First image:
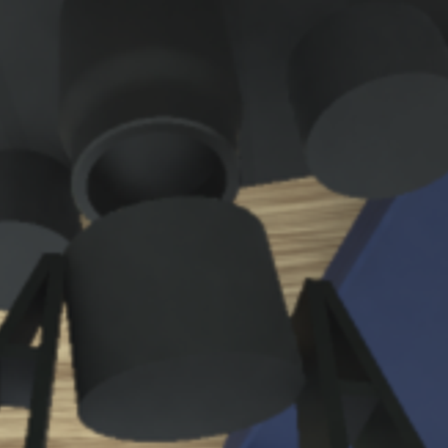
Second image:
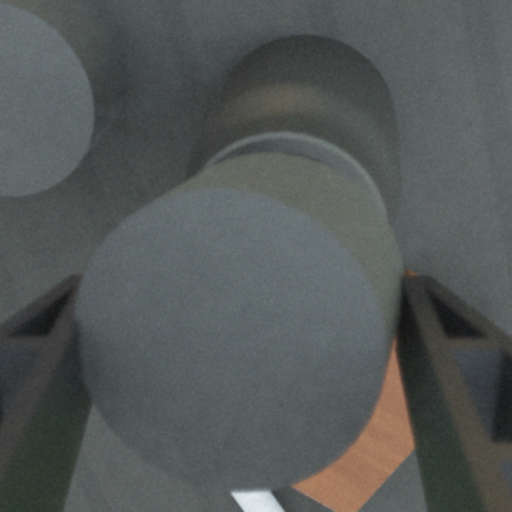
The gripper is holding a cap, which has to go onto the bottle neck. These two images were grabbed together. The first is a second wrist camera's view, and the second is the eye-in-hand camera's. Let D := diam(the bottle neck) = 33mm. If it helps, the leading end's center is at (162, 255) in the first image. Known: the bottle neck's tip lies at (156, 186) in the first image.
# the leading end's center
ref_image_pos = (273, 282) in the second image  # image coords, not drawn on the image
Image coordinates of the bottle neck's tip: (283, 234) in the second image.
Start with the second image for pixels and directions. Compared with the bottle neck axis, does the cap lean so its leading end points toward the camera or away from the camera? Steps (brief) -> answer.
Leading end at (273, 282)
20 mm back along its center line: (240, 326)
If it were straight, that would be at (258, 353)
The difference has a component of 21.5 px toward the camera
At about 7.03 px/mm, that's 21.5 / 7.03 = 3.1 mm
Its rear end leans asin(3.1 / 20) = 9° that way, so its leading end points away from the camera
Final answer: away
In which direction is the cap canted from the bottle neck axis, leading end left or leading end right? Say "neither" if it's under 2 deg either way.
right
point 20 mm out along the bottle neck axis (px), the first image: (163, 263)
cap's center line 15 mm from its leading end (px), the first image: (176, 329)
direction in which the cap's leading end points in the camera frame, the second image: [0.23, -0.29, 0.93]
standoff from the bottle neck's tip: 18.0 mm
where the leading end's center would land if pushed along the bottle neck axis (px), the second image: (283, 232)
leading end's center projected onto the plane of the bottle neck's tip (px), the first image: (155, 186)
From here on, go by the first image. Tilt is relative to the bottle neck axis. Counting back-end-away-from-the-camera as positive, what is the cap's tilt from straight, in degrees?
11 degrees
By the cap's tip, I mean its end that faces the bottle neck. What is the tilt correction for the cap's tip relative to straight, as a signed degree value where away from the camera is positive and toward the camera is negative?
+11°
